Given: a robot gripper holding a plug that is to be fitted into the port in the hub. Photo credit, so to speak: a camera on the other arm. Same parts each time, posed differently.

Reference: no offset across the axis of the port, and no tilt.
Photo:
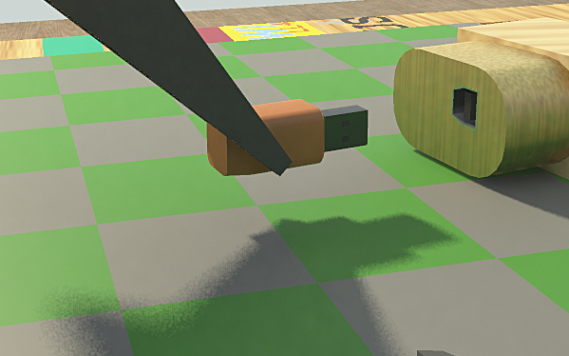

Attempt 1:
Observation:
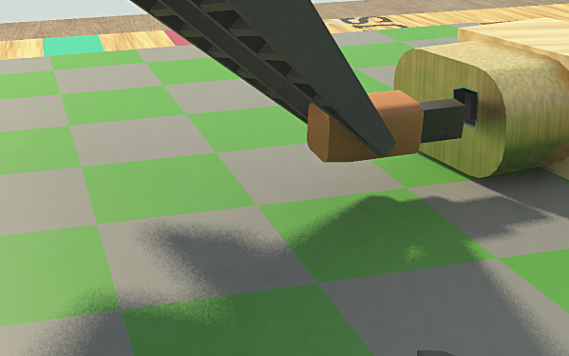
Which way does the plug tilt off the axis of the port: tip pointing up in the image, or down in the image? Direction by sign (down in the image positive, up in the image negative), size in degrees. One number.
2

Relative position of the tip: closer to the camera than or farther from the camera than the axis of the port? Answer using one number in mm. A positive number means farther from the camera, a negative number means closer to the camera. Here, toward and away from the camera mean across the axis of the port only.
-1.1

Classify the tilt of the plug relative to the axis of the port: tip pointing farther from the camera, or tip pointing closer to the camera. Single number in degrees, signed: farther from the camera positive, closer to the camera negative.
-4

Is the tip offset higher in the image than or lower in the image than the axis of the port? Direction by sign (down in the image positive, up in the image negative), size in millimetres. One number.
1.8
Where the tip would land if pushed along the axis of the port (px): (469, 113)

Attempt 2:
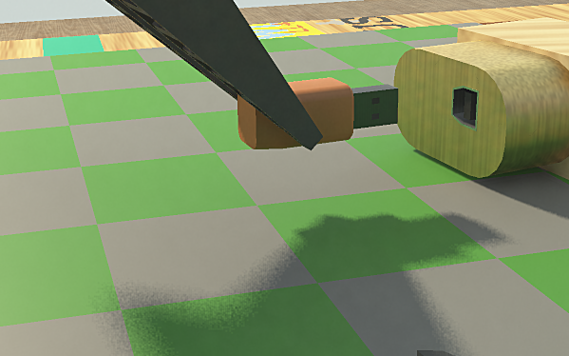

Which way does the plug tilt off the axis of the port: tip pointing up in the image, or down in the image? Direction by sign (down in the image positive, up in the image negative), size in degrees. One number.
1

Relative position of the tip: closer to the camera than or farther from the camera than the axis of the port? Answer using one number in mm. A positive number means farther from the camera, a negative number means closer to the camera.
-1.0

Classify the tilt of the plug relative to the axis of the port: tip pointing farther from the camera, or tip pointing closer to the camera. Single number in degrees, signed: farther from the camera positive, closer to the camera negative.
-4

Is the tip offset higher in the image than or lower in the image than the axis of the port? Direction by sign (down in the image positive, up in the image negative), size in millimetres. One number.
-3.5
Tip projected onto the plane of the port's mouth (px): (464, 90)

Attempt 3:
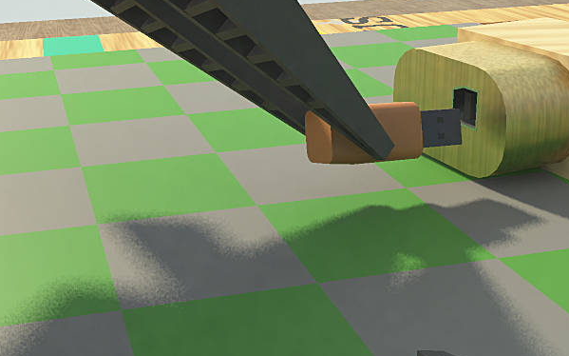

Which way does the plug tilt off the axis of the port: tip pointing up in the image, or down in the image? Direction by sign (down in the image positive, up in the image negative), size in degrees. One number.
4

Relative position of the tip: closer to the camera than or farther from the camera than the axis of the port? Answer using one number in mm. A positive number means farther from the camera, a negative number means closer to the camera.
-2.2

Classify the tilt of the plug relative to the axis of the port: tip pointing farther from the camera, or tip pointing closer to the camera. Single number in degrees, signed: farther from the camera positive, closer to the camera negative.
2

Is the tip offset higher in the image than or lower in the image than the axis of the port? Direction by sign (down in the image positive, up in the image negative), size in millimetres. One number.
4.0
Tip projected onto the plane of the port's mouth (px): (474, 122)

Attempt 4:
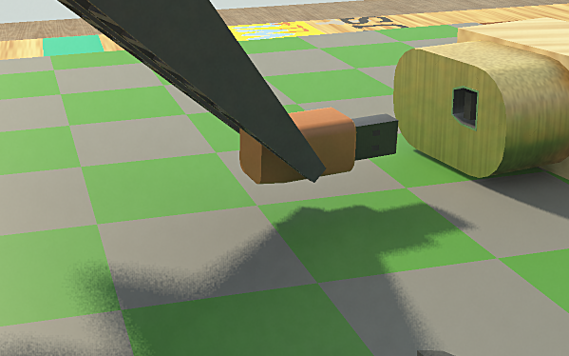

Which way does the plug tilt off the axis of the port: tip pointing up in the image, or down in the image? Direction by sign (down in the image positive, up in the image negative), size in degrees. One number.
0

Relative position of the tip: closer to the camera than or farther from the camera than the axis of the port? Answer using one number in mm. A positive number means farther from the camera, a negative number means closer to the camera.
1.1

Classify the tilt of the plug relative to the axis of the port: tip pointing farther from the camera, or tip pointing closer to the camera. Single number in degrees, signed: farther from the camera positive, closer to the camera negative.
0

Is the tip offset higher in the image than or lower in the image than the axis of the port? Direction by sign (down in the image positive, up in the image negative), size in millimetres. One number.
2.9
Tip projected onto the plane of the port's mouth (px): (463, 119)

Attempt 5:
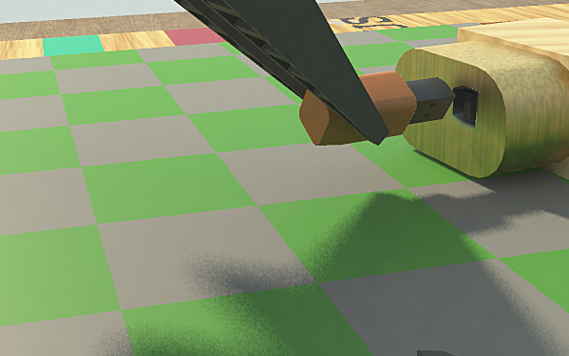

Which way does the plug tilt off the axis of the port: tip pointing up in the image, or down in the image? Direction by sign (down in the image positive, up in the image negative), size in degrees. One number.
0

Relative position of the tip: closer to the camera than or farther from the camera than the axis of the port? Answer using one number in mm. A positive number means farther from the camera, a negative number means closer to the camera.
3.6

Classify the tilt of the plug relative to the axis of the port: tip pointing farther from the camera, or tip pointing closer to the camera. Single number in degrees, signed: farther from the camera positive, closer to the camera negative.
0

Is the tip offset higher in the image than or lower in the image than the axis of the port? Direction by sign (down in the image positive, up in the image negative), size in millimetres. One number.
-3.2
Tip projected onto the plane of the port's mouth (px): (452, 94)

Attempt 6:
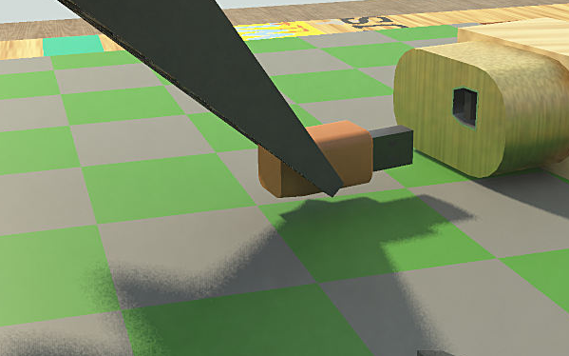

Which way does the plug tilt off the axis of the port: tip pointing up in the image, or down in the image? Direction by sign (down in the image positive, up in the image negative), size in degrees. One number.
-1

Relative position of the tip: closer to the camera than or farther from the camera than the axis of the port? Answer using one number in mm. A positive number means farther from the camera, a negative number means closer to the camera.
2.3

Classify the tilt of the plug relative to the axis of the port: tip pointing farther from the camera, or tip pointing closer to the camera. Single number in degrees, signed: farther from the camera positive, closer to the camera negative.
0

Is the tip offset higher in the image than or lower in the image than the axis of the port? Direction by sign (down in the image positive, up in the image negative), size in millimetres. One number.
5.9
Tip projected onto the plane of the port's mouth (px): (463, 132)

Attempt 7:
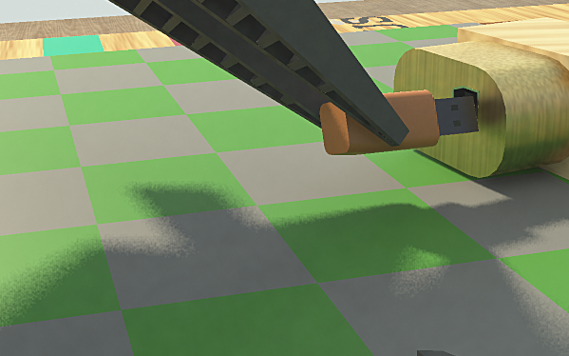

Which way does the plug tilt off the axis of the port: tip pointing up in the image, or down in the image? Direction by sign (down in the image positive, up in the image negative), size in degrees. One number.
3

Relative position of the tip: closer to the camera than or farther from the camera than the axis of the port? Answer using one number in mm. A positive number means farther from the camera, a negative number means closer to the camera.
-2.8

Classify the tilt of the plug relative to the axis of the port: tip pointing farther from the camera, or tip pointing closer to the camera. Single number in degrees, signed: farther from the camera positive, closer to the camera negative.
1

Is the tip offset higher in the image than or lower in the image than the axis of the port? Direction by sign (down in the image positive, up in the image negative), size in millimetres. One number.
2.1
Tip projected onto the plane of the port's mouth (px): (474, 114)
